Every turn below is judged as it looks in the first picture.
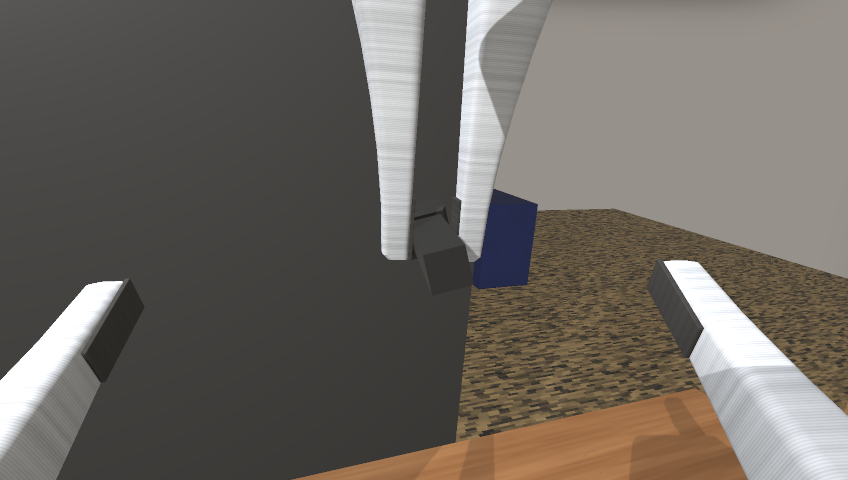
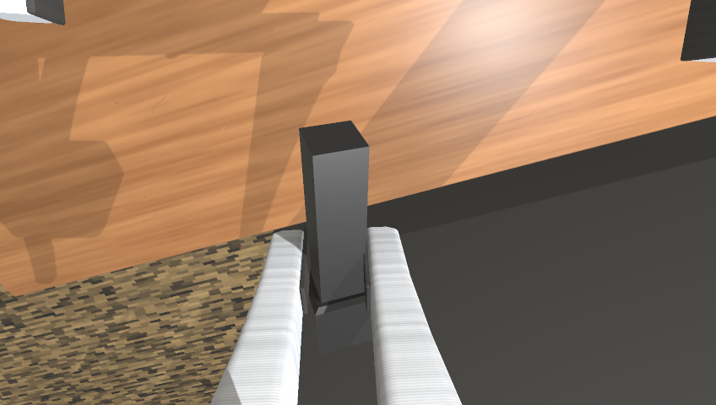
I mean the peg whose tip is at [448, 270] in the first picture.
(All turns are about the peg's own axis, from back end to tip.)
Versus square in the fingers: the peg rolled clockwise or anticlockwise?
anticlockwise
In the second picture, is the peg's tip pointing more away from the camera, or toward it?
toward
